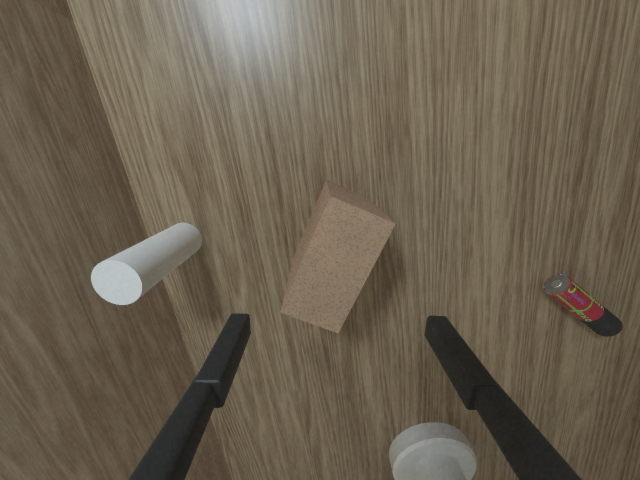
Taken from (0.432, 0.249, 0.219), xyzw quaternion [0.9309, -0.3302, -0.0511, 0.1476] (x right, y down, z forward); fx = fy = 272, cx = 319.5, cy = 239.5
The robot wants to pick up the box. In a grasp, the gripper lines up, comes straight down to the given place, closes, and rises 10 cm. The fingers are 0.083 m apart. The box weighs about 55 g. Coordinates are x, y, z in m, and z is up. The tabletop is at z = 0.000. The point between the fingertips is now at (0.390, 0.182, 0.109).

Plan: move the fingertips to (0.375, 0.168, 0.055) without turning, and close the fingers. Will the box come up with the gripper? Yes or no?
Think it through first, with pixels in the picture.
Open fingertips: (268, 302) and (389, 304)
Their height above the table: 0.055 m
Way in: clear.
The fingers overlap it by 0.029 m from their tips.
They meet a corner or a slope.
That's too steep for friction to hold.
Answer: No

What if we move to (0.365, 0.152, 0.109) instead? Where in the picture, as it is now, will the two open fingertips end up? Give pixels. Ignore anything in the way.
(255, 387) and (416, 389)

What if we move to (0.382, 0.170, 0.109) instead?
(255, 349) and (424, 350)
